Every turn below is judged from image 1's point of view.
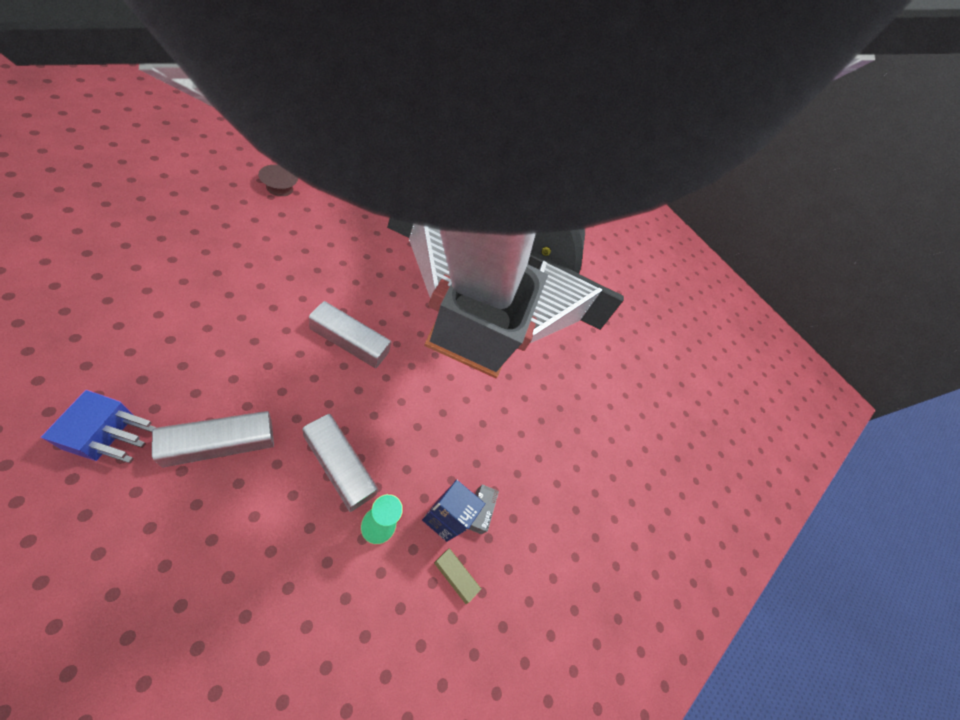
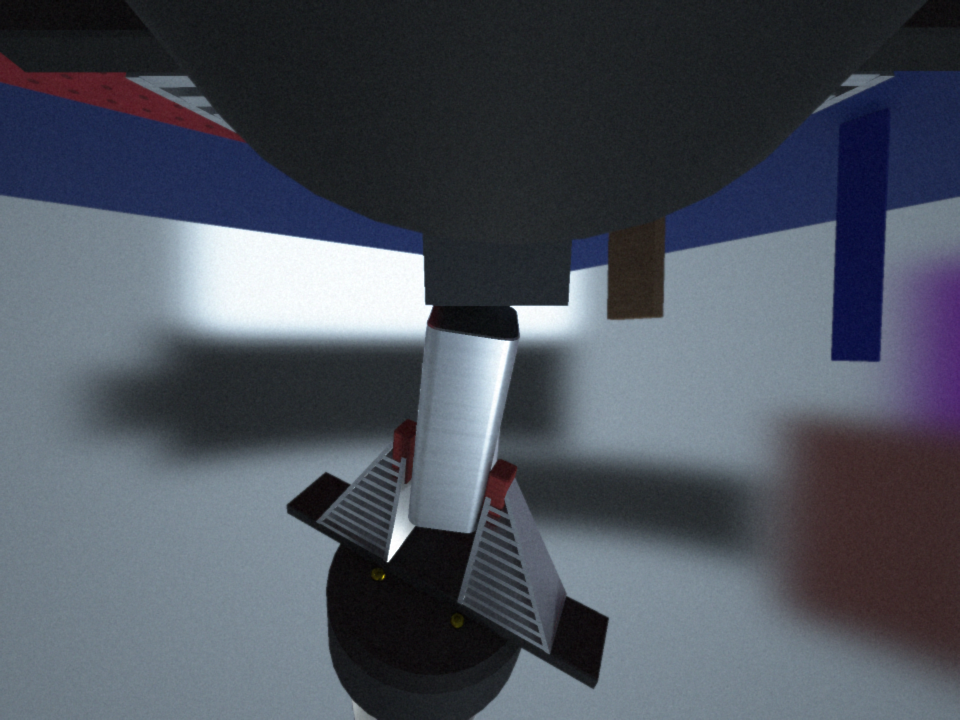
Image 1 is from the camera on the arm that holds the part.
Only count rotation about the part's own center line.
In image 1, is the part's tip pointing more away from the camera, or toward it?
away

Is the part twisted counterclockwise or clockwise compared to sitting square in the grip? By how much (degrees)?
23° clockwise
